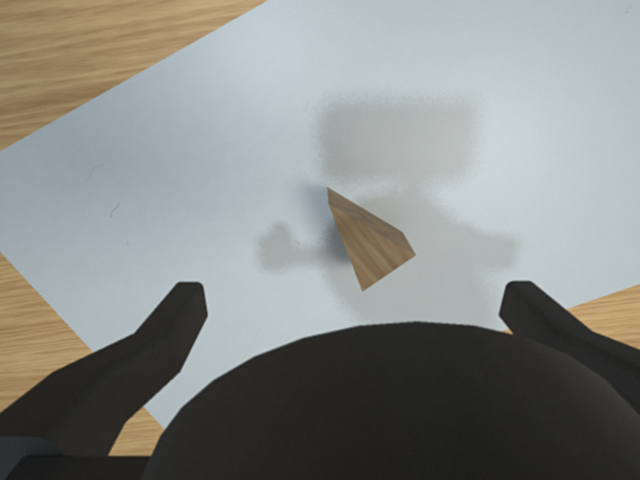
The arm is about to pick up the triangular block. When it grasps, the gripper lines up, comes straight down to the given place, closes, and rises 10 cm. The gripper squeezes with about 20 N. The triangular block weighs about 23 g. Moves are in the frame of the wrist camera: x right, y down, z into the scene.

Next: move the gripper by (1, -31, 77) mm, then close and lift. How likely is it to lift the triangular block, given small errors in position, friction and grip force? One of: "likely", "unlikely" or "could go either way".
could go either way

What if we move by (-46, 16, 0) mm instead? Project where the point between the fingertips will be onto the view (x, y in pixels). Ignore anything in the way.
(214, 348)

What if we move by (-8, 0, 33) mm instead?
(327, 287)
